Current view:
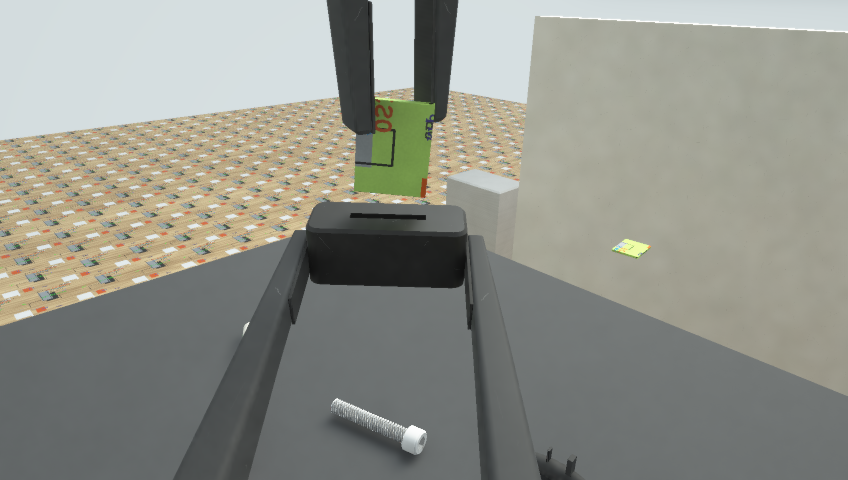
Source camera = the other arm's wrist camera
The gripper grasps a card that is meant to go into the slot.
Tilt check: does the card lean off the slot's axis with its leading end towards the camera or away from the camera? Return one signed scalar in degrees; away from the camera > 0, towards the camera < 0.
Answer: 1
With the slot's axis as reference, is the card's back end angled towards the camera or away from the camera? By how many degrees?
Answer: 1 degree towards
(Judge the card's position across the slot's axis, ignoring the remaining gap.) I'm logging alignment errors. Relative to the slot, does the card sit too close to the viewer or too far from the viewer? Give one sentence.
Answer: It sits too far from the viewer.
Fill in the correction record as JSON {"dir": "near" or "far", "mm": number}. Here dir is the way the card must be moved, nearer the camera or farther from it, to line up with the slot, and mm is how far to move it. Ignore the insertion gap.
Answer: {"dir": "near", "mm": 5}
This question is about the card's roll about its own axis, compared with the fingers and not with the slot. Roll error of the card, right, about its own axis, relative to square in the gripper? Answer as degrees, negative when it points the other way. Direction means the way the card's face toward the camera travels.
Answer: -32
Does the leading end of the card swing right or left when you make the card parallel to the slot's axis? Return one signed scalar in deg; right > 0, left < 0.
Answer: 4
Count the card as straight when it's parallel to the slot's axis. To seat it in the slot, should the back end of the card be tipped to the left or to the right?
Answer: left
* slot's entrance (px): (388,216)
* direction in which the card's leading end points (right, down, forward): [-0.09, 0.85, 0.51]
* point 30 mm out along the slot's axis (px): (387,129)
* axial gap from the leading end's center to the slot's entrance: 6 mm
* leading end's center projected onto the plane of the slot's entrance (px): (390,209)
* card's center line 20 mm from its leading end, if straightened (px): (389,136)
